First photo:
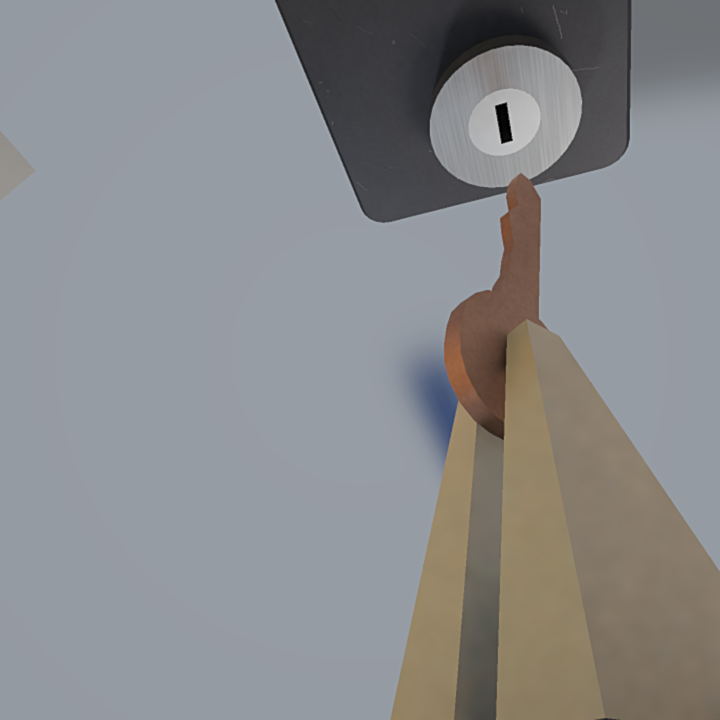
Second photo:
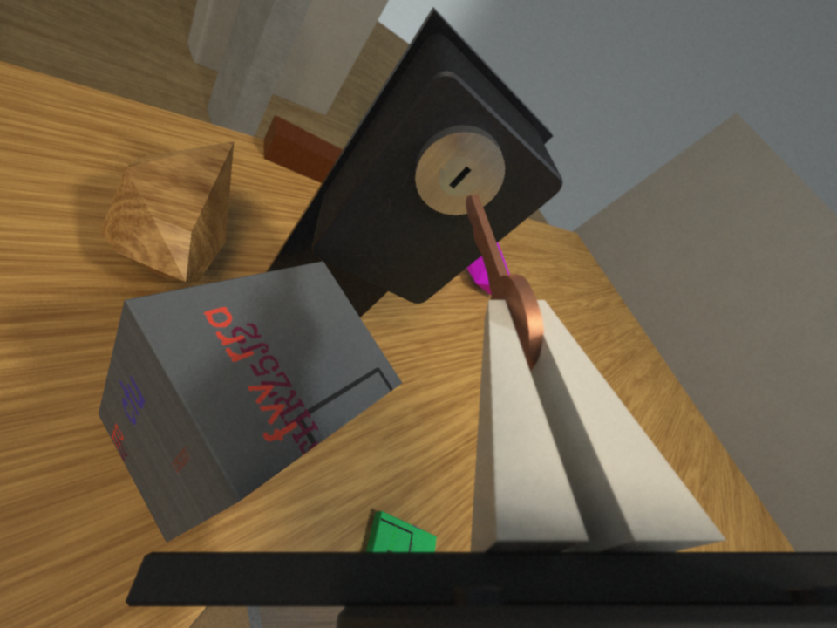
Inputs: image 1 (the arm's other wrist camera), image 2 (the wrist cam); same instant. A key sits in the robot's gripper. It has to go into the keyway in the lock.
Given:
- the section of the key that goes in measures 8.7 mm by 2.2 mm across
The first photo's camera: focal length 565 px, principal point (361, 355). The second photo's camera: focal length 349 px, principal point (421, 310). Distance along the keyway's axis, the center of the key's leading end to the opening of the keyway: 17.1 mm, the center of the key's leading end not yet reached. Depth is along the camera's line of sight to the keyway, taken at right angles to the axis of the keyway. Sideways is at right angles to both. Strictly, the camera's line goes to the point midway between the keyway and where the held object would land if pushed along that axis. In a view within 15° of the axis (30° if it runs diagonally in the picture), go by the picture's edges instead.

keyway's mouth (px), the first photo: (504, 123)
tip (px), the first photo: (521, 180)
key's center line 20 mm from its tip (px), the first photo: (517, 250)
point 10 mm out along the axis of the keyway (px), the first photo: (509, 149)
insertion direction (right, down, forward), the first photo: [0.05, -0.77, 0.63]
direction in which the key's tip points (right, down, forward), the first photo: [0.20, -0.79, 0.58]
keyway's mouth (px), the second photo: (459, 177)
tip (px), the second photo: (469, 199)
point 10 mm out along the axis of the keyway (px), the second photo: (463, 194)
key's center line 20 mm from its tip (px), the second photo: (486, 247)
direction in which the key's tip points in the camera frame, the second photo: [-0.16, -0.83, 0.53]
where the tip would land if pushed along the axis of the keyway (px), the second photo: (463, 170)
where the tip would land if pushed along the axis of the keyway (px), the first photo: (510, 133)
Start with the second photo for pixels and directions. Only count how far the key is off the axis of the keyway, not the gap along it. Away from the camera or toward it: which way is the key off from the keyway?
toward
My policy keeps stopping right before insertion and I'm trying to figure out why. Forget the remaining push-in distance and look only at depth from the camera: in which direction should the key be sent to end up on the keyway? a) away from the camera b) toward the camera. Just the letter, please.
a
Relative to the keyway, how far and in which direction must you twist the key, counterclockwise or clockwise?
Twist it 35.5° clockwise.
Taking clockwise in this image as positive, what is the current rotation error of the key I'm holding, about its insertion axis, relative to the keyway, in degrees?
-35.5°
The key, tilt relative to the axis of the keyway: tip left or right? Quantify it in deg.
5.1° left
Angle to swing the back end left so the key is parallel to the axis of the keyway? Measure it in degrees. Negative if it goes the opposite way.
+5.1
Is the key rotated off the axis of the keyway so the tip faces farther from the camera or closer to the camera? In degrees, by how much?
7.6° closer
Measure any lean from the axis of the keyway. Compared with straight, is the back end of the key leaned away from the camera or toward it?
Away from the camera
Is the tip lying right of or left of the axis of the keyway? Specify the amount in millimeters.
1.6 mm right
